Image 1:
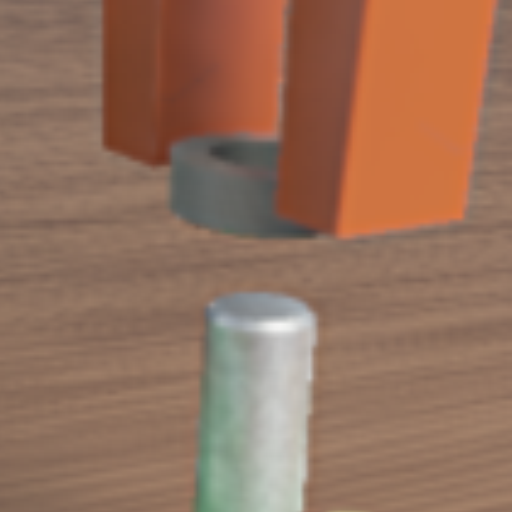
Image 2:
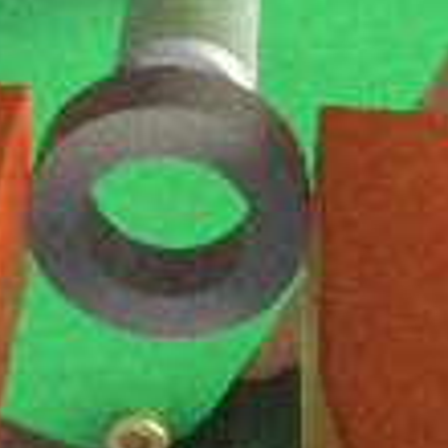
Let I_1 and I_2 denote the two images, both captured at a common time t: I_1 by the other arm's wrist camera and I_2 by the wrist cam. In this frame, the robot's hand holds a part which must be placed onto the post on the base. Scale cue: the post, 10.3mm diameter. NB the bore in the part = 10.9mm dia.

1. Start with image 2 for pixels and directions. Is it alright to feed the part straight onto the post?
Yes. It's lined up and straight, so guide it straight on.

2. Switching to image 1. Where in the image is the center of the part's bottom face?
(265, 212)

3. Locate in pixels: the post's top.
(260, 306)

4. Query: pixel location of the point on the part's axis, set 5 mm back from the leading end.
(268, 160)

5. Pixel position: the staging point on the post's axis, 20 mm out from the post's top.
(274, 96)

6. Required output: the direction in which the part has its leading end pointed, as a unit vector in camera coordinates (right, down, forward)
[-0.06, 0.97, 0.25]

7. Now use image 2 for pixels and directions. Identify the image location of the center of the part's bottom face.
(171, 181)

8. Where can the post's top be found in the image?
(180, 107)

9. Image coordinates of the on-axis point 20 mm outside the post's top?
(159, 277)

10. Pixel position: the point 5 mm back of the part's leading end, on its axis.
(166, 224)

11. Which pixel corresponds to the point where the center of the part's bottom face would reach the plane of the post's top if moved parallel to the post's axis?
(180, 109)

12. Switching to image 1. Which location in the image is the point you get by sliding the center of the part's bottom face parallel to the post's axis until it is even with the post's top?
(258, 307)
